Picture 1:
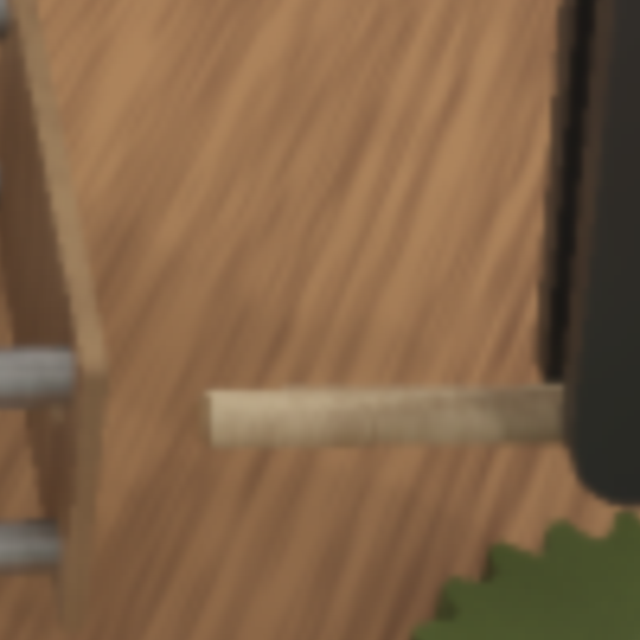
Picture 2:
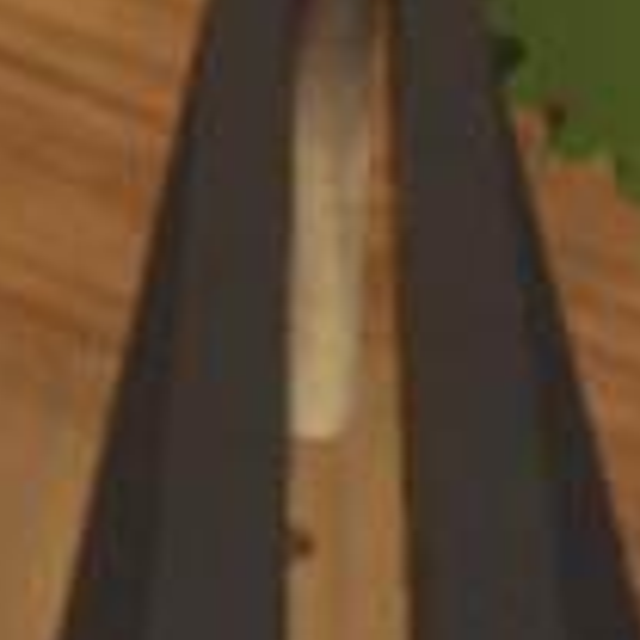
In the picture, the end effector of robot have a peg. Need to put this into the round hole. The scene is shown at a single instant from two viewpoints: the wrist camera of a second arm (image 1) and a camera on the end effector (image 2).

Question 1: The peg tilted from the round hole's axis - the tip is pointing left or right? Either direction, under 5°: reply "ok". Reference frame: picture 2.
ok
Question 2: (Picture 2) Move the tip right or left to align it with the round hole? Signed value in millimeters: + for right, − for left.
-2.4
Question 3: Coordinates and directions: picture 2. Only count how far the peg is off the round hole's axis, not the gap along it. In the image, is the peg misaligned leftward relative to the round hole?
No
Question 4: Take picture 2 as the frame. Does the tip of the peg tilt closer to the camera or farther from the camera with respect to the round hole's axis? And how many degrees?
0°
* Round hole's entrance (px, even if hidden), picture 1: (79, 396)
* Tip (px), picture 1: (198, 419)
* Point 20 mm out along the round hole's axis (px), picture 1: (303, 386)
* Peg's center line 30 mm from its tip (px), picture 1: (532, 414)
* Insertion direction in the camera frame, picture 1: [-0.99, 0.06, -0.13]
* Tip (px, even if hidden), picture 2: (315, 417)
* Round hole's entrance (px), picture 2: (282, 534)
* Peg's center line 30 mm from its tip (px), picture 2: (333, 66)
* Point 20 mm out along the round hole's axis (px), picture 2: (280, 324)
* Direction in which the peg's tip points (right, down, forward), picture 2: [-0.04, 0.87, 0.48]
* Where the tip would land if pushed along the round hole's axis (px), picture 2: (315, 521)
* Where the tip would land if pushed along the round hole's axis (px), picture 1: (82, 424)
